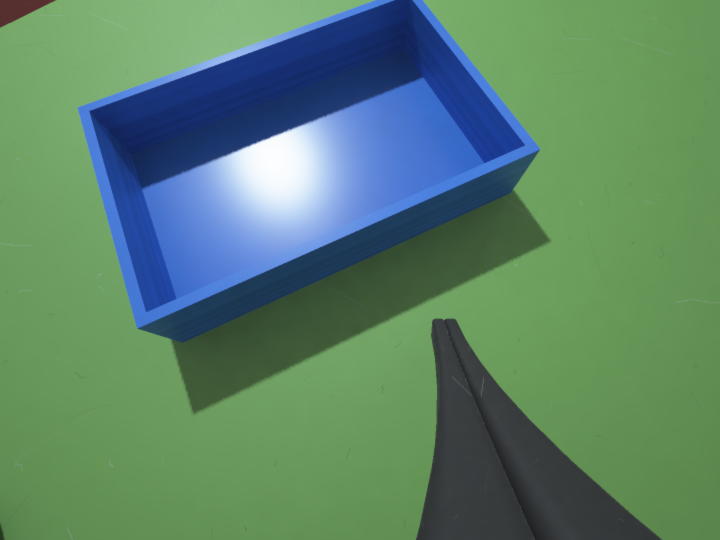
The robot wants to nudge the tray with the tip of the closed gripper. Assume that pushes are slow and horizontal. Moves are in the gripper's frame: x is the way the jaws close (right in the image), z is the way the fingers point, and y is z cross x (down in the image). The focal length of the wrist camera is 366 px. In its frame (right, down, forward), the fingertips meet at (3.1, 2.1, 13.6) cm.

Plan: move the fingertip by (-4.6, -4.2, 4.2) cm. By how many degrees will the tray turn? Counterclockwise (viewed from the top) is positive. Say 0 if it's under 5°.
0
